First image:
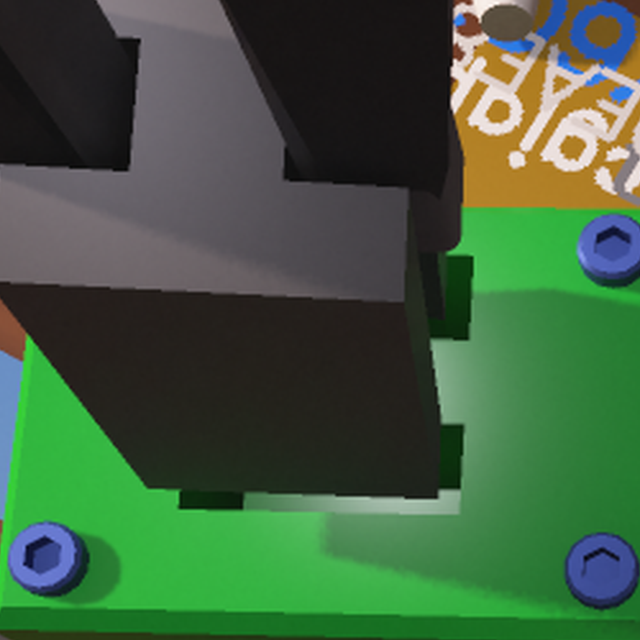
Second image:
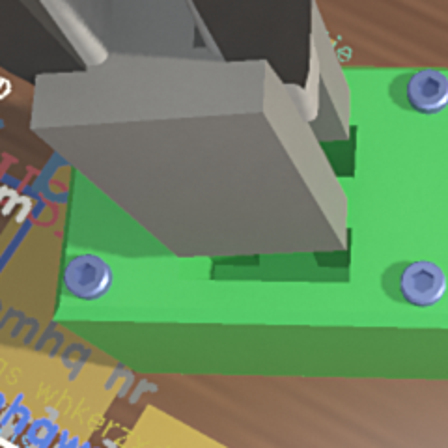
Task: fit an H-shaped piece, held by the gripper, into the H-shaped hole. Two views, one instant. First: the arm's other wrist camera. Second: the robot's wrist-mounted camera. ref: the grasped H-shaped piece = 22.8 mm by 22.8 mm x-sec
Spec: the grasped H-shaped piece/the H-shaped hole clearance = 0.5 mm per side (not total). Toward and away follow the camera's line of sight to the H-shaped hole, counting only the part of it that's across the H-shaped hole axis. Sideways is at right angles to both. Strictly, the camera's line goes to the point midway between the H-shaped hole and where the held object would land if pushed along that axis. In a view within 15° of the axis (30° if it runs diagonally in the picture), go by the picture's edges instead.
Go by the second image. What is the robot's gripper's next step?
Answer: Swing the H-shaped piece's tail end 6 deg right and 3 deg toward the camera, pivoting on its bottom. Shift the H-shaped piece 0.1 cm left and 0.1 cm toward the camera. Then push it straight in.
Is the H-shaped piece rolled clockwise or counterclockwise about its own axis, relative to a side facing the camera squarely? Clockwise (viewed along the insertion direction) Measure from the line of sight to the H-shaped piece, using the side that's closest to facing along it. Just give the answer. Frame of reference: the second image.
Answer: Clockwise
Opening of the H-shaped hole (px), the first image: (328, 380)
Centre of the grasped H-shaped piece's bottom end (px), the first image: (301, 361)
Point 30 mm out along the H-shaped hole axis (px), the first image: (208, 169)
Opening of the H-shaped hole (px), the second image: (269, 201)
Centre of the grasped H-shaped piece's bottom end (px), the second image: (265, 173)
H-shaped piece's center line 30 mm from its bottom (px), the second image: (163, 26)
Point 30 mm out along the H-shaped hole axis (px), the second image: (207, 73)
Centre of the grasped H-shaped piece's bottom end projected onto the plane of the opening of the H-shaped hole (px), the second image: (274, 193)
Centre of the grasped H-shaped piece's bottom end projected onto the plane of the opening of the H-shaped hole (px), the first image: (320, 392)
